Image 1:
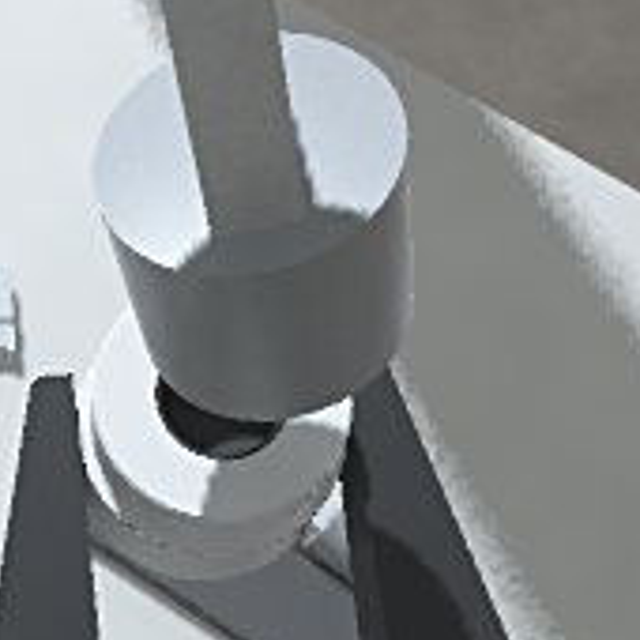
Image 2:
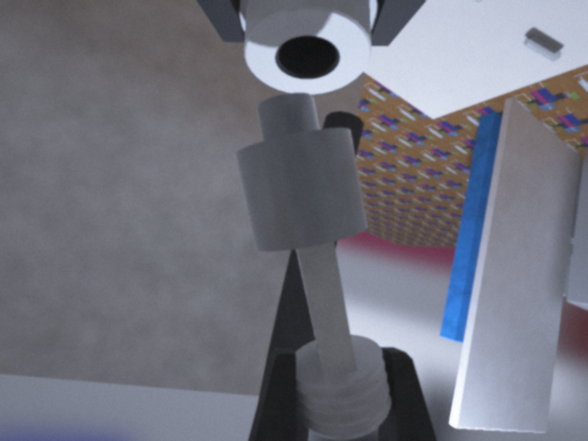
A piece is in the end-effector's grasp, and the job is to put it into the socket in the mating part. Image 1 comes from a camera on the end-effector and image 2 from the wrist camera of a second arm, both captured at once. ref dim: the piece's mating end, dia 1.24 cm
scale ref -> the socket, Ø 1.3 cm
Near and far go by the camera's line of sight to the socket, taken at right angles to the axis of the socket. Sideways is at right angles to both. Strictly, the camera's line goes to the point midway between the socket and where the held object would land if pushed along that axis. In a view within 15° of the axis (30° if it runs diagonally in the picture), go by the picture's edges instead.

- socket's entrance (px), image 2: (307, 59)
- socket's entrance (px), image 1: (223, 394)
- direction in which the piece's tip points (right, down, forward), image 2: [-0.20, -0.98, -0.09]
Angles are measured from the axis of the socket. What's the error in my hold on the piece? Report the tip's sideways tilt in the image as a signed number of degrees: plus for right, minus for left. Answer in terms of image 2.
-12°
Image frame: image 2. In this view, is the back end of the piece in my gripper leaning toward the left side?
No
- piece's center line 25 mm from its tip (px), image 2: (307, 216)
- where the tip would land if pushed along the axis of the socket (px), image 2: (285, 57)
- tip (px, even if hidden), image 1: (284, 360)
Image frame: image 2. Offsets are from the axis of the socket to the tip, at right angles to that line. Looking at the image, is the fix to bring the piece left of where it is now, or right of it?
The fix is to bring it right.
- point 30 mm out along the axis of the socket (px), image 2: (306, 190)
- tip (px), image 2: (284, 102)
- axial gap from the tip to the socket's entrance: 10.8 mm
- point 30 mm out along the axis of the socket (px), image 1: (262, 278)
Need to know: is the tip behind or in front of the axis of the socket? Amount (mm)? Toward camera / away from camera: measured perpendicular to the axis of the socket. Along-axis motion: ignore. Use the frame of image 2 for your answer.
0.7 mm in front
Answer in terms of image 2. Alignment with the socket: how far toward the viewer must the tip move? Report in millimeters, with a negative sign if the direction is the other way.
-0.7
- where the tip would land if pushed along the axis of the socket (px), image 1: (269, 396)
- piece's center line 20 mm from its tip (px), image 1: (260, 226)
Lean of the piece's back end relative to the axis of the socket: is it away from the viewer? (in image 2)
yes
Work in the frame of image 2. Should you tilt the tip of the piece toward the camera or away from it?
away
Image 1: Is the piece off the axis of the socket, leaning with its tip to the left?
no
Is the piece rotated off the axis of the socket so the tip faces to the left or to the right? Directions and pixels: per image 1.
right
